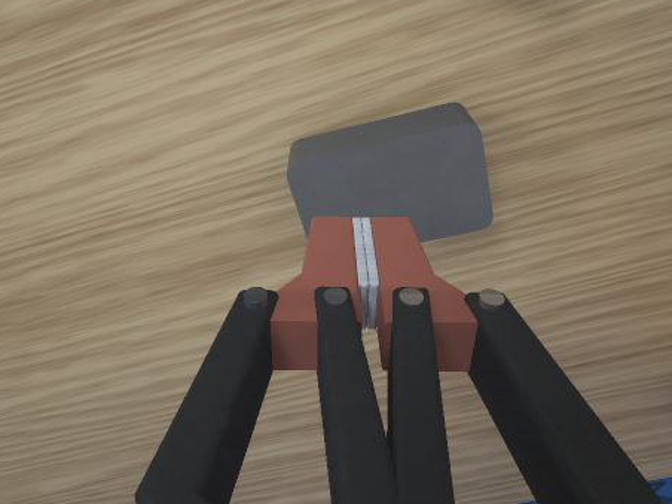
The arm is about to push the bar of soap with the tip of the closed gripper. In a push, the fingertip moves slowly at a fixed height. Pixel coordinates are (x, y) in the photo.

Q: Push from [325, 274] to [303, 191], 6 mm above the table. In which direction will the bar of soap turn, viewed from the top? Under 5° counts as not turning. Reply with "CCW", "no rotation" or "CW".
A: CW
